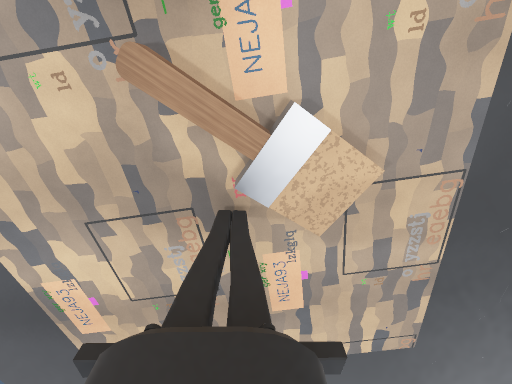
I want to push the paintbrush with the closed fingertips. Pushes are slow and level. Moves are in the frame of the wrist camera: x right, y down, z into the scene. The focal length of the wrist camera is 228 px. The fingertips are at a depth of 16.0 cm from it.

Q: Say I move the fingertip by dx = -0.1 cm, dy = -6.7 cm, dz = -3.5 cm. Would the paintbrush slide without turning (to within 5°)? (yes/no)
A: no

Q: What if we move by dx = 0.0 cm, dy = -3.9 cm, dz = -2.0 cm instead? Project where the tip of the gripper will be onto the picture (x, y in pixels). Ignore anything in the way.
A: (228, 155)
